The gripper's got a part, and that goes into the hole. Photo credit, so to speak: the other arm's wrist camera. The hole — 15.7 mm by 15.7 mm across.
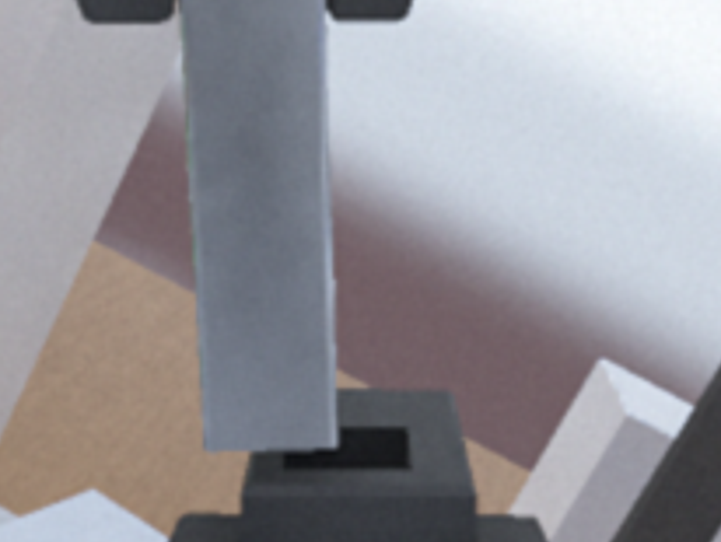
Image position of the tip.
(271, 430)

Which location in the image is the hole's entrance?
(344, 446)

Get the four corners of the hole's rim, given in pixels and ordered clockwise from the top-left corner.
(283, 425), (407, 426), (412, 470), (275, 469)

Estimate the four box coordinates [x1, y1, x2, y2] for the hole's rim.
[275, 425, 412, 470]

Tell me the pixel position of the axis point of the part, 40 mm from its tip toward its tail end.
(256, 78)

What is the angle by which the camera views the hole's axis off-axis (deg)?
71°

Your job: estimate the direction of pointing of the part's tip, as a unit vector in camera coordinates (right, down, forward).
[0.03, 0.96, 0.26]

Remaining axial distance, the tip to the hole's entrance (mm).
3.2 mm

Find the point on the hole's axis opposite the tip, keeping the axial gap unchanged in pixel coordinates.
(344, 421)

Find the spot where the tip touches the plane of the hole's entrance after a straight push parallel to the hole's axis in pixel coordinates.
(271, 456)

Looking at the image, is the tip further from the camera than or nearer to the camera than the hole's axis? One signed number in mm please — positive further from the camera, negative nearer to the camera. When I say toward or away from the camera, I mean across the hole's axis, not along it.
-3.0

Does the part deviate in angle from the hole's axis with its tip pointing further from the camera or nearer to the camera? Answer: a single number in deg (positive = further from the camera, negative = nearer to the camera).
-2

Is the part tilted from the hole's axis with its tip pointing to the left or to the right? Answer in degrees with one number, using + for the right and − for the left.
+1

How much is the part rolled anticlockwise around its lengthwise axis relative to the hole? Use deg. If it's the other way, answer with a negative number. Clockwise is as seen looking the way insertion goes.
+3

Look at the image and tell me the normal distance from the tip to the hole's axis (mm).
9.2 mm

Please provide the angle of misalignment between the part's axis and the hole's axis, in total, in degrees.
2°
